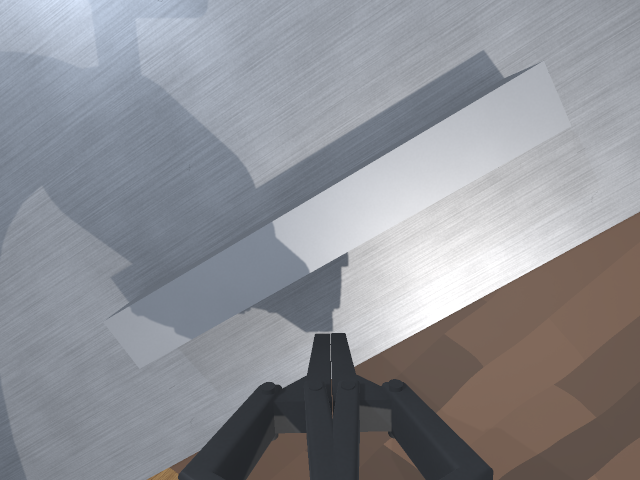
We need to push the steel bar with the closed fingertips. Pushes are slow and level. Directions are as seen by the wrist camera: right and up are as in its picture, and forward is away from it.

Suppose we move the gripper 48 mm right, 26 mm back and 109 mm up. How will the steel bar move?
It slides, and turns counterclockwise by about 20° (seen from above).

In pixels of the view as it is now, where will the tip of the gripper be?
(466, 62)

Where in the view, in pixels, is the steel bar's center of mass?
(321, 224)

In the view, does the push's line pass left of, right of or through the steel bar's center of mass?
Right of it
